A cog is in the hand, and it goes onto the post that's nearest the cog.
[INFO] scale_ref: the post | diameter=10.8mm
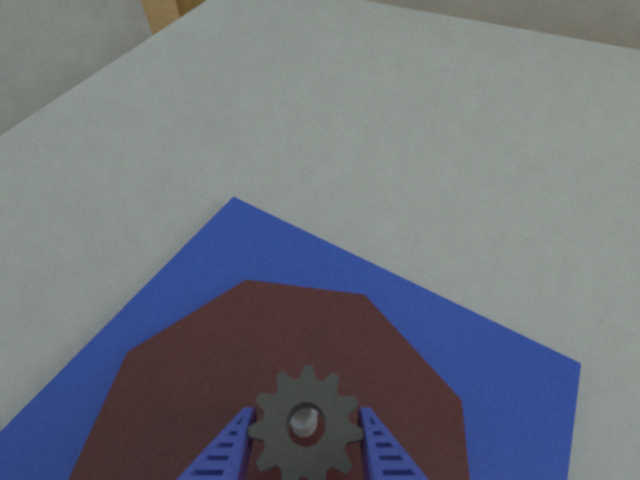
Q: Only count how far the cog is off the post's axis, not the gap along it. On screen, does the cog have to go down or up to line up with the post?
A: Up

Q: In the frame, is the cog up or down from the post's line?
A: It's down from the line in the frame.

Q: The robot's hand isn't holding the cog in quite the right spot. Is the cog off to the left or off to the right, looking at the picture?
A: It's off to the right.

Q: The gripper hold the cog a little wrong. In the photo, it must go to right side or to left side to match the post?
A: Left side
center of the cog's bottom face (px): (307, 428)
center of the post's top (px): (301, 410)
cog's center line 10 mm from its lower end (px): (306, 424)
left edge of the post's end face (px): (292, 410)
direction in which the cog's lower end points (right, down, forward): [0.00, 0.57, 0.82]
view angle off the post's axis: 8.3 deg
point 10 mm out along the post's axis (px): (301, 405)

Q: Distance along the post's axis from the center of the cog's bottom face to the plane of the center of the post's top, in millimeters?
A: Unclear from nearly end-on: about 0 to 6 mm. A side view would settle it.
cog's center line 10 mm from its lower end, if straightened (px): (306, 424)
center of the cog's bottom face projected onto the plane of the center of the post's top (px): (307, 429)
